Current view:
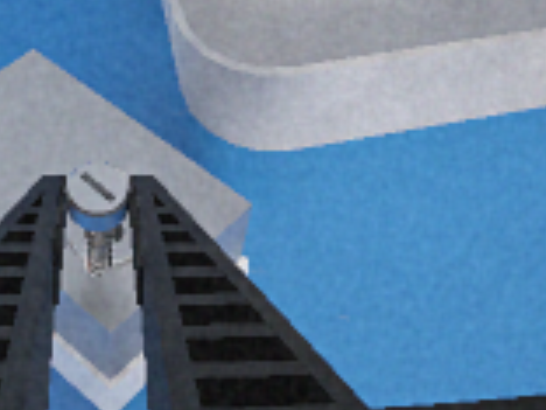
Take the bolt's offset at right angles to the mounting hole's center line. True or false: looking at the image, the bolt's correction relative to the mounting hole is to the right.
True
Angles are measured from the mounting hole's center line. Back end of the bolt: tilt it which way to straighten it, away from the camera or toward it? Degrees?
Away from the camera, 6°
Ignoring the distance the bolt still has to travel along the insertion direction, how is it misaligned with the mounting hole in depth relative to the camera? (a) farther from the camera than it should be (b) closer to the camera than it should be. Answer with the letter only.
b
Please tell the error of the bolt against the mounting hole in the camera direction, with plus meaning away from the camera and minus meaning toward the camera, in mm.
-10 mm
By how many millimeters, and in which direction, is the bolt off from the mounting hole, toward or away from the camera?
10 mm toward the camera
